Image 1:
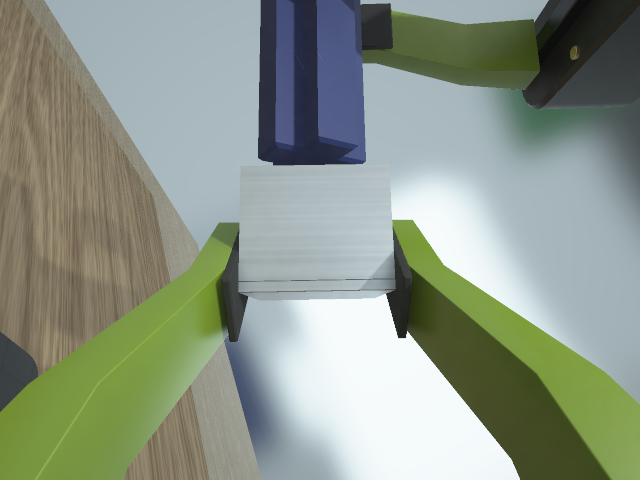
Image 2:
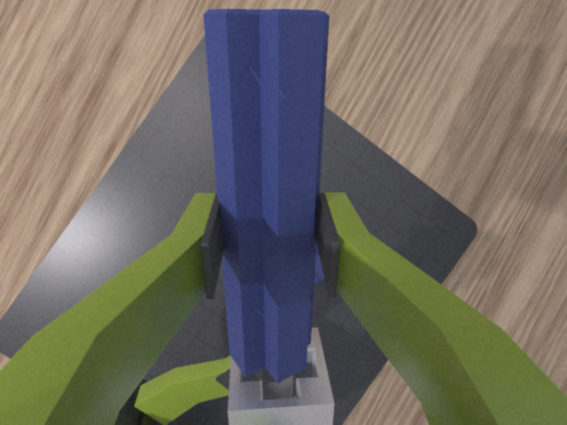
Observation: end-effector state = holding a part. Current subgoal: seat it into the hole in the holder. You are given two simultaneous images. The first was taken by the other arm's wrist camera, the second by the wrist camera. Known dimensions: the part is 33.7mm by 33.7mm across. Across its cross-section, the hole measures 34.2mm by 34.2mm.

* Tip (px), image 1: x=312, y=162
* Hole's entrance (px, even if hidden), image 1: x=315, y=187
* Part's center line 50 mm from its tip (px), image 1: x=311, y=32
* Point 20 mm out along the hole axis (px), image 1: x=314, y=133
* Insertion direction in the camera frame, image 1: [0.02, 0.98, -0.19]
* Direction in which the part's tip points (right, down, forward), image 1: [0.01, 0.98, -0.20]
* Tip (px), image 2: x=271, y=350
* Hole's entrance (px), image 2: x=278, y=364
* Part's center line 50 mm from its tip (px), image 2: x=270, y=257
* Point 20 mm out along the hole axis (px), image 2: x=277, y=331
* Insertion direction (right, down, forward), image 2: [0.00, 0.89, 0.45]
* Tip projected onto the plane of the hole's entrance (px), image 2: x=271, y=363
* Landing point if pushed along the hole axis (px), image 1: x=313, y=185

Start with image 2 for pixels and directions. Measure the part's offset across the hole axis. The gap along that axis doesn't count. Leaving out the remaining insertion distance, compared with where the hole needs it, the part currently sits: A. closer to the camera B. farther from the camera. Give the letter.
B

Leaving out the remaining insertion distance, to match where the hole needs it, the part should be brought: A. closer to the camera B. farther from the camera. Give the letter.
A

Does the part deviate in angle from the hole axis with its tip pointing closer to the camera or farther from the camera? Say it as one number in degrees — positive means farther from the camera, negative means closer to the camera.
0

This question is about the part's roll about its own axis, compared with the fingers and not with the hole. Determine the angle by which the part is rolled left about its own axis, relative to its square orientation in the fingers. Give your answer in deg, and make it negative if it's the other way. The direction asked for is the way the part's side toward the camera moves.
-32

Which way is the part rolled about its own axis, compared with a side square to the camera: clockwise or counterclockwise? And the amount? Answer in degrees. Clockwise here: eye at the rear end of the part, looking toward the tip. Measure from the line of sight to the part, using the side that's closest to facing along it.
Counterclockwise, 31°

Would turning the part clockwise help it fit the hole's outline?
Yes.

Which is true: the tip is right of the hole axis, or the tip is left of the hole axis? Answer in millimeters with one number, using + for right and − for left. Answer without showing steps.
-3

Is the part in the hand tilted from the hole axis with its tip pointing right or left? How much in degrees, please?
Left, 1°

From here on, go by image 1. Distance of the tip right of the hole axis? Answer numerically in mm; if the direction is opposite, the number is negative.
-1
